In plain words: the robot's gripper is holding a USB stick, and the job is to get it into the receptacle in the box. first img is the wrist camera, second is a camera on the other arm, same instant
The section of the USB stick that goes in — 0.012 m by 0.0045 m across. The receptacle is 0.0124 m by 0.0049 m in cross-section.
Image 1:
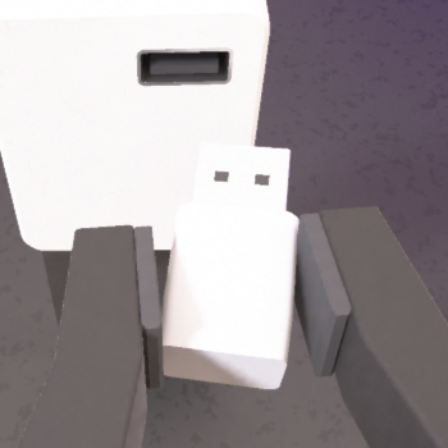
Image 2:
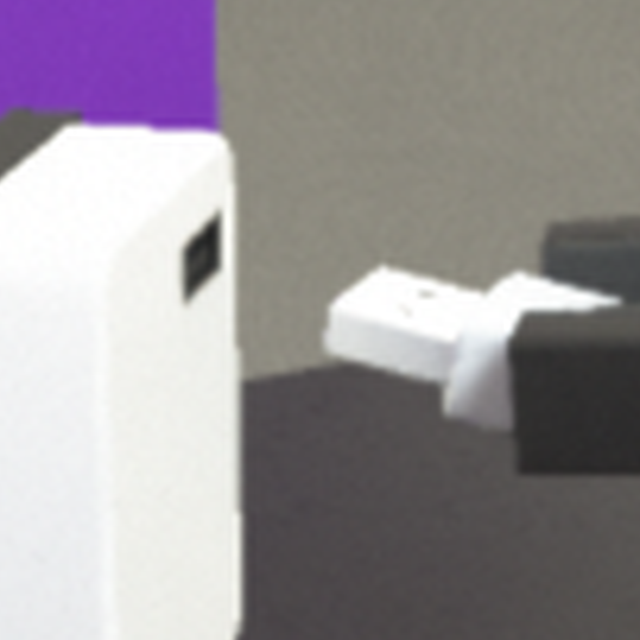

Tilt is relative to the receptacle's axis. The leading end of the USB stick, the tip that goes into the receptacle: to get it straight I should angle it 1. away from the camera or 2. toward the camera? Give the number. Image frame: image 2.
2
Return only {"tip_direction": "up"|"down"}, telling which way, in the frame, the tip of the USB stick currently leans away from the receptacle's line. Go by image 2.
{"tip_direction": "up"}
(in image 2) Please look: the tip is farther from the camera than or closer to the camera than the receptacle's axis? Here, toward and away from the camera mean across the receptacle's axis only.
farther
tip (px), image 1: (244, 155)
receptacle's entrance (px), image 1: (184, 67)
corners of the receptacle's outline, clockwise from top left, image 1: (140, 52), (230, 50), (227, 81), (141, 82)
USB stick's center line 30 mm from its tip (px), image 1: (221, 353)
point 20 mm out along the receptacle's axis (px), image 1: (187, 163)
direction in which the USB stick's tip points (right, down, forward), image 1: [0.17, -0.88, 0.45]
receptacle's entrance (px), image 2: (202, 256)
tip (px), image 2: (352, 310)
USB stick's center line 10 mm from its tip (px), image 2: (457, 338)
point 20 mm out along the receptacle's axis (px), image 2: (429, 270)
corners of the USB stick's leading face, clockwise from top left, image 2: (330, 305), (380, 268), (373, 315), (323, 353)
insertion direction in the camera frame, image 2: [-0.98, -0.07, 0.19]
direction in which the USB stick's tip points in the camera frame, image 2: [-0.93, -0.27, 0.26]
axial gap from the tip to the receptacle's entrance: 11.3 mm
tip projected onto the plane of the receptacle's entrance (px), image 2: (228, 302)
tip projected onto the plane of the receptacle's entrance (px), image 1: (238, 104)
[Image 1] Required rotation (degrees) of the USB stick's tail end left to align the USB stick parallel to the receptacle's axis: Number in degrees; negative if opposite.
-9
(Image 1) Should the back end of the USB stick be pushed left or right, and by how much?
Right, 9°
